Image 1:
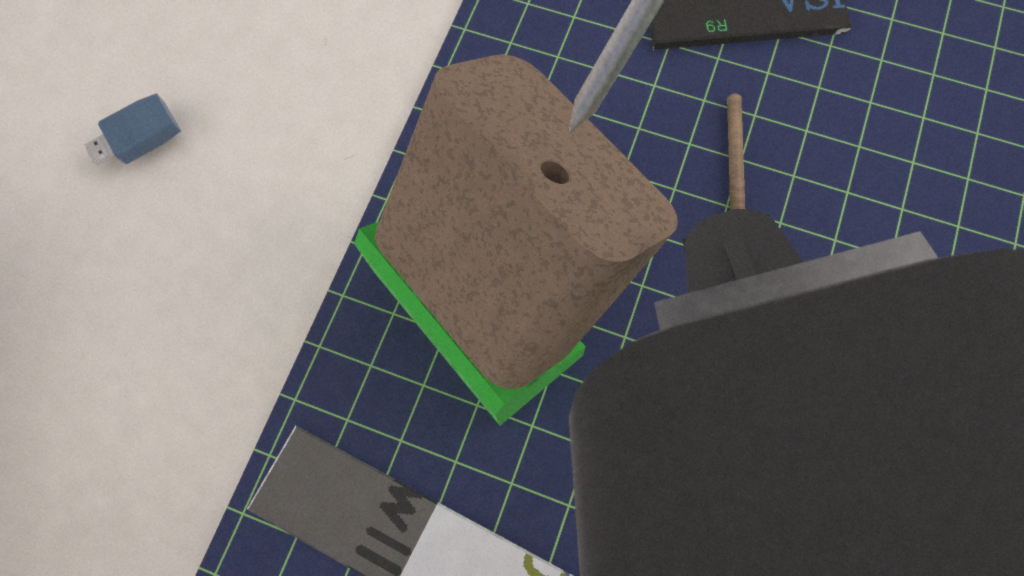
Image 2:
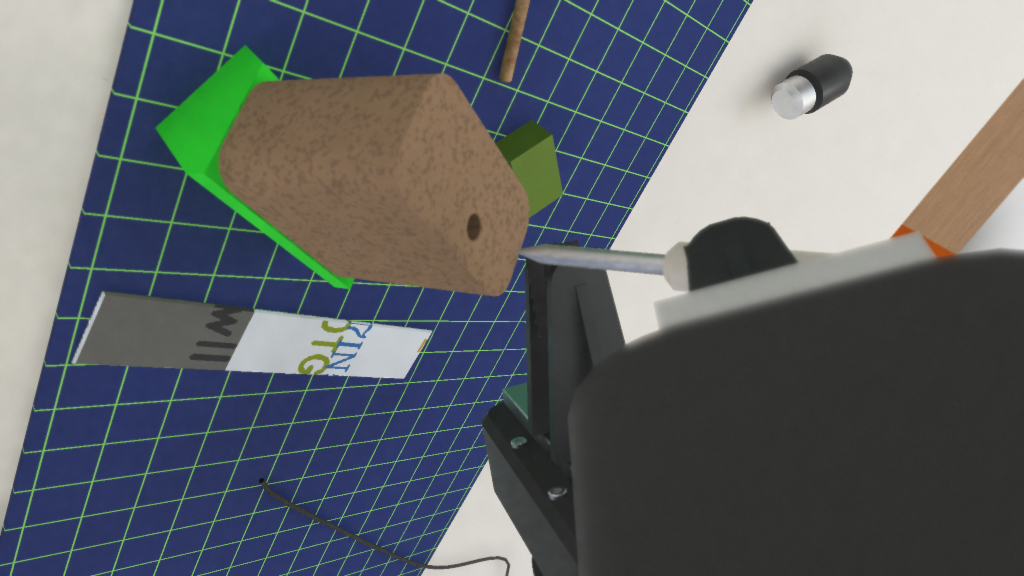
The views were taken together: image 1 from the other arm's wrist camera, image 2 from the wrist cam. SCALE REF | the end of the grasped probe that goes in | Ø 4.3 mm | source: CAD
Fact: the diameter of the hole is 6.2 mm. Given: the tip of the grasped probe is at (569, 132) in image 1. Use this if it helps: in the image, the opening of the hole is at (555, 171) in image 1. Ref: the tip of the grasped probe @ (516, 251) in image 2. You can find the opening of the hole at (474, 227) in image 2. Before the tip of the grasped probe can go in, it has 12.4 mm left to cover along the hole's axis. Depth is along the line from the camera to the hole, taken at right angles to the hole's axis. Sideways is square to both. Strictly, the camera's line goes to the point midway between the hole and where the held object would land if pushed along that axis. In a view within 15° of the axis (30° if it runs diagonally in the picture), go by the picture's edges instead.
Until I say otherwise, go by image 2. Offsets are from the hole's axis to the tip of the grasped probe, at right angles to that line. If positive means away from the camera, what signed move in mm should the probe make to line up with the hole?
+2 mm
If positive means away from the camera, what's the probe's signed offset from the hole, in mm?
-2 mm
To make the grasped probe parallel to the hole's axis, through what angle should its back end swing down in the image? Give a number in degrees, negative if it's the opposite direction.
0
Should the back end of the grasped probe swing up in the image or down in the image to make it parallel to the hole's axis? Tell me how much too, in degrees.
0°
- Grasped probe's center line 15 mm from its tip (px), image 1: (609, 65)
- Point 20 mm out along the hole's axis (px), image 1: (603, 92)
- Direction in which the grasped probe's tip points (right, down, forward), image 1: [-0.38, 0.58, 0.72]
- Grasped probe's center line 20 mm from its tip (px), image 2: (602, 259)
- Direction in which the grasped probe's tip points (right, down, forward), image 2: [-0.88, -0.11, 0.46]
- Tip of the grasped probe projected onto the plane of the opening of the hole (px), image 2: (468, 247)
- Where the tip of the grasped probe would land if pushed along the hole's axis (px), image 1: (541, 179)
